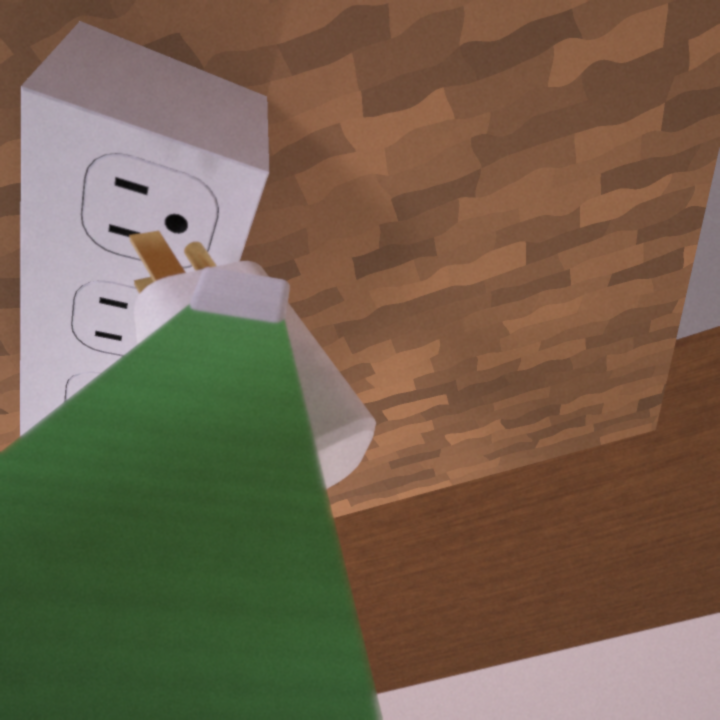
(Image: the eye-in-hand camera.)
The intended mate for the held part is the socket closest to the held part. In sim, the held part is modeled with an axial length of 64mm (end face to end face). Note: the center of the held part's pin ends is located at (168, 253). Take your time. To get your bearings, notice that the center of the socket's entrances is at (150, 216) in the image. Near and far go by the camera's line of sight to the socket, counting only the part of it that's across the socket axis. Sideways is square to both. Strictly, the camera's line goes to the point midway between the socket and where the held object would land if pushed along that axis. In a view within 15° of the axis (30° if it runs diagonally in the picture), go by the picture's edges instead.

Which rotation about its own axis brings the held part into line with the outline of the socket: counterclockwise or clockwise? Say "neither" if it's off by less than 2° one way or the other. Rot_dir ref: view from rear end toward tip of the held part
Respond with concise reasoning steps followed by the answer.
Across its tip, its midline runs from (131, 260) to (202, 246)
Matched to the socket, that would run from (131, 254) to (201, 252)
So it's rolled about 12° counterclockwise
Answer: clockwise

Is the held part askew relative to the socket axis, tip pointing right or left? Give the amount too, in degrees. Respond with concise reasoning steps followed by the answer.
Tip at (168, 253)
10 mm back along its center line: (185, 281)
If it were straight, that would be at (162, 279)
The difference has a component of 23.2 px right
At about 4.88 px/mm, that's 23.2 / 4.88 = 4.8 mm
Its rear end leans asin(4.8 / 10) = 29° that way, so its tip points left
Answer: left, 29°

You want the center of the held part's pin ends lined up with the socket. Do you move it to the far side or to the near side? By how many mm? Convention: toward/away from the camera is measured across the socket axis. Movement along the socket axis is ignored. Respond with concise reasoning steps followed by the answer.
Tip at (168, 253), socket at (150, 216)
Gap along the axis ≈ 11.1 mm
Pushed straight in, it lands at (173, 227)
Its miss has a component of 3.4 px to the far side
Scale that way ≈ 3.52 px/mm
Offset = 3.4 / 3.52 = 1.0 mm
Answer: near side, 1.0 mm

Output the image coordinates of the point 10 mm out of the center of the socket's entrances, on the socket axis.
(144, 239)

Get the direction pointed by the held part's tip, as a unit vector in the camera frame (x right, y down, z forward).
[-0.55, -0.71, 0.43]

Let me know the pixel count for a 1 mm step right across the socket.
4.6
